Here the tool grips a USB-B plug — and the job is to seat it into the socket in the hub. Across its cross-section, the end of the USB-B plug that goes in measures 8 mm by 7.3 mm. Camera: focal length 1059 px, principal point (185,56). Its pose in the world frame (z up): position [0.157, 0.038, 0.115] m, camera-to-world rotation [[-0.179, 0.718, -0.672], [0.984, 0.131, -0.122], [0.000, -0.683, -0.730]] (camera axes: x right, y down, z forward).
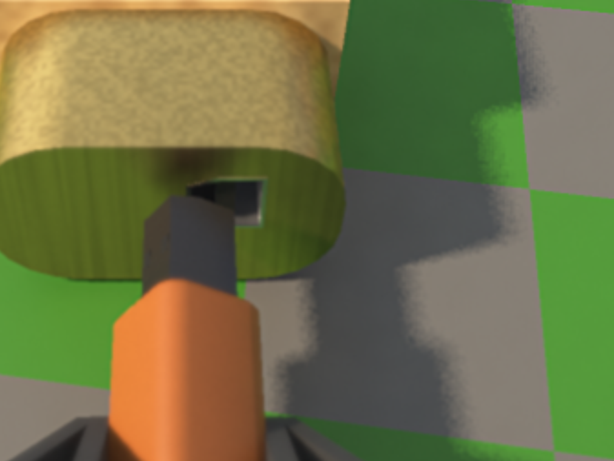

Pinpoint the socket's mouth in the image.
(225,203)

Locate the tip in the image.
(185,216)

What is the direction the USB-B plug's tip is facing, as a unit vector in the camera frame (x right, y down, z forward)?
[0.00, -0.73, 0.68]

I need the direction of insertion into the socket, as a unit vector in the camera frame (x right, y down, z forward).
[0.00, -0.73, 0.68]

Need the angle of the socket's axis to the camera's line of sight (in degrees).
55 degrees

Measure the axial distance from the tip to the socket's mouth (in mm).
3.0 mm

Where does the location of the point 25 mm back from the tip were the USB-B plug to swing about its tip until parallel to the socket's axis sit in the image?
(186,441)

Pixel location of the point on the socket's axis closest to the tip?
(226,225)

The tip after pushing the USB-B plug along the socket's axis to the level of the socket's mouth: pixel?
(185,194)

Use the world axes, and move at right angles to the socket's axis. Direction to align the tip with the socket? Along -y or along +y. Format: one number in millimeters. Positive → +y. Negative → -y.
4.4

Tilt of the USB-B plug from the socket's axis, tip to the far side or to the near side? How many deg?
0 degrees

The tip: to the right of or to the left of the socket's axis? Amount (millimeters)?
left, 4.4 mm

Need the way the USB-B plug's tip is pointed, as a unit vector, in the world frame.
[-0.98, -0.18, 0.00]

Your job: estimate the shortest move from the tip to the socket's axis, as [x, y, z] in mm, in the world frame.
[-0.8, 4.4, -1.7]

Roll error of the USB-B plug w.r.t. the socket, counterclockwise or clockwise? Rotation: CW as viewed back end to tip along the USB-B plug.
clockwise

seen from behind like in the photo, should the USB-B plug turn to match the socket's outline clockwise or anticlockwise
anticlockwise

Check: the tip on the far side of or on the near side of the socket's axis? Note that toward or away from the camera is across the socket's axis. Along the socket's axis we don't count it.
near side
